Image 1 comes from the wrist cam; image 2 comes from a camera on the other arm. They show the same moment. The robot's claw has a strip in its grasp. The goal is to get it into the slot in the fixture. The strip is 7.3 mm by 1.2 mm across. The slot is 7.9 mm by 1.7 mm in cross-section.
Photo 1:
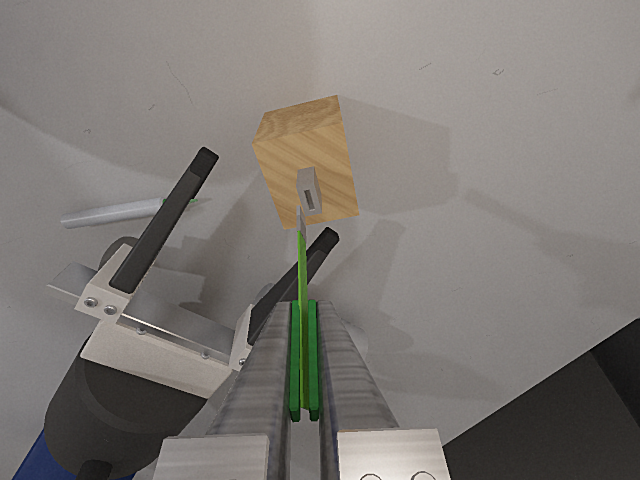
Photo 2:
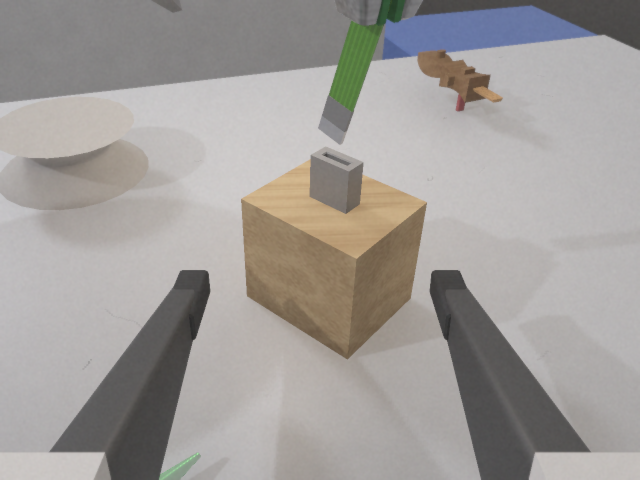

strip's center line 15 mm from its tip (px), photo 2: (346, 85)

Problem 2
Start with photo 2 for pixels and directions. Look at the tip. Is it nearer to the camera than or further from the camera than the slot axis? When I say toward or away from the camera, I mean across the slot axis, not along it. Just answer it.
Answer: nearer

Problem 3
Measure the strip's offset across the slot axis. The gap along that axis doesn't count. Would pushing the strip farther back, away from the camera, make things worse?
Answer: No
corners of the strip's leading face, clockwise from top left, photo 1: (296, 205), (299, 205), (305, 218), (302, 219)
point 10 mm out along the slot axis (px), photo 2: (338, 122)
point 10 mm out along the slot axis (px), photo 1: (308, 217)
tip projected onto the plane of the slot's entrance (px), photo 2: (329, 161)
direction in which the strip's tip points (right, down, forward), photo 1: [-0.05, -0.82, 0.57]
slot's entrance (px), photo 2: (336, 158)
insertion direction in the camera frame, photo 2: [-0.03, 0.79, 0.61]
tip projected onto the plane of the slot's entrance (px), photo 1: (301, 200)

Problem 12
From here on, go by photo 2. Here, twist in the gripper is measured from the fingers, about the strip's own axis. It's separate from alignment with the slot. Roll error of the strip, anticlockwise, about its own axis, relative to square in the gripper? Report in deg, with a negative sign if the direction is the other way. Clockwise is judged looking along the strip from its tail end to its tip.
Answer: 13
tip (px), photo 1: (301, 212)
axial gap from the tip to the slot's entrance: 7.2 mm

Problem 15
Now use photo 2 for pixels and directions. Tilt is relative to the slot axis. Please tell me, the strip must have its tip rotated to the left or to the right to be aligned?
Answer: To the right.

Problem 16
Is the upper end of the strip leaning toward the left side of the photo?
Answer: No
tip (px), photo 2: (330, 135)
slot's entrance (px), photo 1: (309, 200)

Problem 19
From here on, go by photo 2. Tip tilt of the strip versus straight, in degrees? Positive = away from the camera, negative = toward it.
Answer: +11°

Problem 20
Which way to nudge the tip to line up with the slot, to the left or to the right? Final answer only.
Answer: right

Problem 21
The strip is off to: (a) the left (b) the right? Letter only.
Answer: a
